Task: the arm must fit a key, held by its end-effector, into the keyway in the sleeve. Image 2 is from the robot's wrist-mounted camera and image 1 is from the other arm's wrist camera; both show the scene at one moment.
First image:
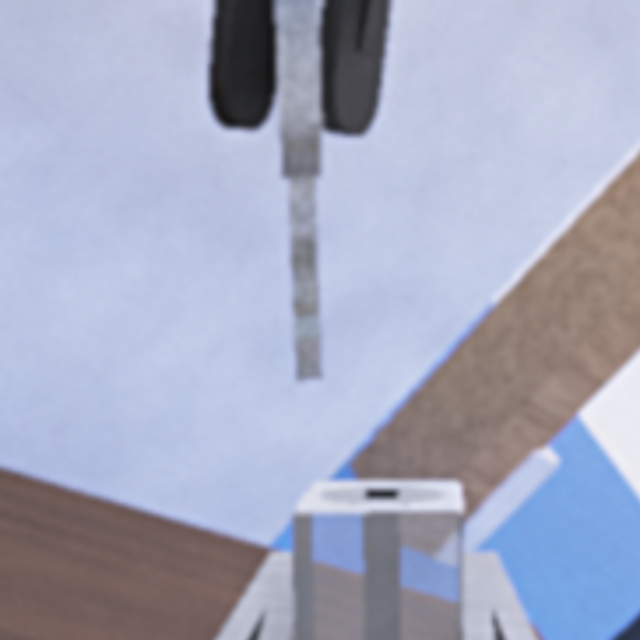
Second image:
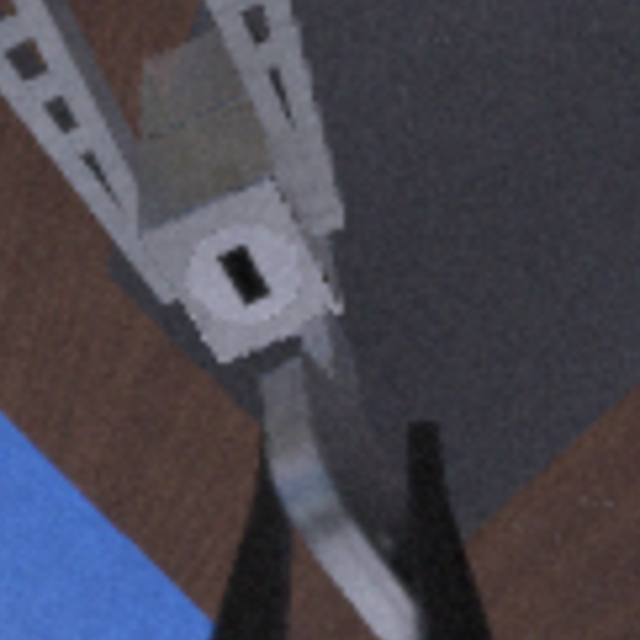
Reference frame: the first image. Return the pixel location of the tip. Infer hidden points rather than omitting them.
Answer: [309, 378]
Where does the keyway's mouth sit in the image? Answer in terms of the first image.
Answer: [381, 494]
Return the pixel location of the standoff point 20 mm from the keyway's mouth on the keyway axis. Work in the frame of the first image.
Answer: [380, 293]
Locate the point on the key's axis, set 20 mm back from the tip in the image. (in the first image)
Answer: [301, 179]
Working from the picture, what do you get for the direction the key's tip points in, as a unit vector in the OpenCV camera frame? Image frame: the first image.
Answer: [0.02, 0.95, 0.30]
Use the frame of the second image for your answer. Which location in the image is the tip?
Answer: [322, 320]
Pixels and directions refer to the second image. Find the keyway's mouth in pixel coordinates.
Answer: [244, 275]
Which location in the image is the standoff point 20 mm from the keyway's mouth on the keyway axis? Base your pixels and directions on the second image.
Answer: [256, 385]
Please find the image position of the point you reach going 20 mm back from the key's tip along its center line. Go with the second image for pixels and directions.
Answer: [340, 426]
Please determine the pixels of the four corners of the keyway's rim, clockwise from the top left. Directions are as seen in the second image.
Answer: [216, 256], [244, 243], [272, 294], [244, 306]
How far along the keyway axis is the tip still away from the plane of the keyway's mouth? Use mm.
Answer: 11.5 mm
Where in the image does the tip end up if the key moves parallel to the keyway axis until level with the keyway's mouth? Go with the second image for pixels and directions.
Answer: [310, 261]
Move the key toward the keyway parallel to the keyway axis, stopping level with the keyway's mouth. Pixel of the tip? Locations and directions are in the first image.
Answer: [310, 492]
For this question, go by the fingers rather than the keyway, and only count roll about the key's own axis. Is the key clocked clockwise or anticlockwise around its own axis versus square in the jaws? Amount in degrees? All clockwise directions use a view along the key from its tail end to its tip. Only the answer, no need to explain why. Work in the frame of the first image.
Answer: 30° anticlockwise
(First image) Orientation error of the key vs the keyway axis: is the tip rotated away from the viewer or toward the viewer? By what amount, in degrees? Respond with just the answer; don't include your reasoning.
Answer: 6° away
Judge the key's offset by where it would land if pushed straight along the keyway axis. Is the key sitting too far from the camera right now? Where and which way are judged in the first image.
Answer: Yes
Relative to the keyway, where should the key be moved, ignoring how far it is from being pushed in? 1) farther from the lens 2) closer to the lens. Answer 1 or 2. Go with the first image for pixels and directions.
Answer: 2
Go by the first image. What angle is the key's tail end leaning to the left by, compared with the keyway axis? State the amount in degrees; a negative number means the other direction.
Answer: +2
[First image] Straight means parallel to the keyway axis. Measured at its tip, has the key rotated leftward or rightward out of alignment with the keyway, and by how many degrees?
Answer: Rightward, 2°
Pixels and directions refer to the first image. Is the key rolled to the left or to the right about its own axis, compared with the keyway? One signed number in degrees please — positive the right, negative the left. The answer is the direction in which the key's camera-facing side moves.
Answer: +7
